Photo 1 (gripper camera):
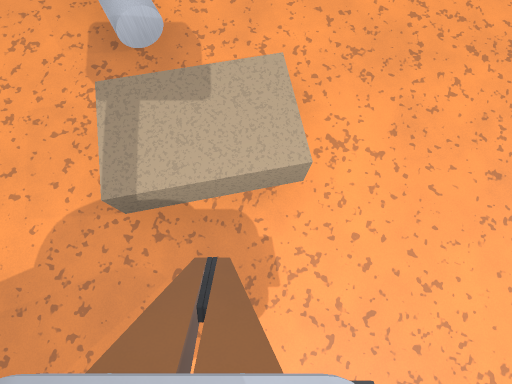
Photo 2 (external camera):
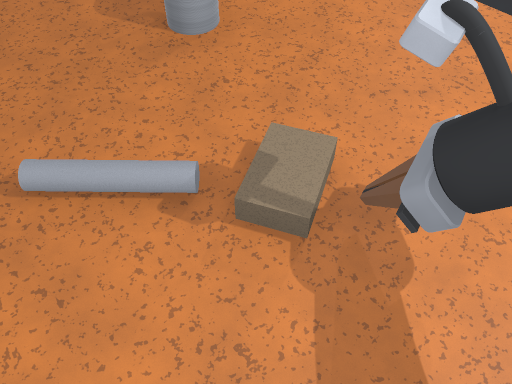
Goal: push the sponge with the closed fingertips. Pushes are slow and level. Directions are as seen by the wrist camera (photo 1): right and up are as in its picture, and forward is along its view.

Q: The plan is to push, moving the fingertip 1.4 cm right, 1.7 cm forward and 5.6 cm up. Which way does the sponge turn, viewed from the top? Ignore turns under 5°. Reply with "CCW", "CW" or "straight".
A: CCW

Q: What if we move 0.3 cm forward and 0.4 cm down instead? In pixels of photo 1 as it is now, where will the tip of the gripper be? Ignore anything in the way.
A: (213, 271)

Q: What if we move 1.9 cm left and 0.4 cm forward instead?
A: (176, 262)

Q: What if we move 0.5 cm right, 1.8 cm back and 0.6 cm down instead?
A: (219, 286)

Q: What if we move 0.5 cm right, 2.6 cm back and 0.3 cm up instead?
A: (215, 270)

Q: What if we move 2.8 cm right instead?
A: (270, 263)

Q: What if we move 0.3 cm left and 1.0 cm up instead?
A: (206, 244)
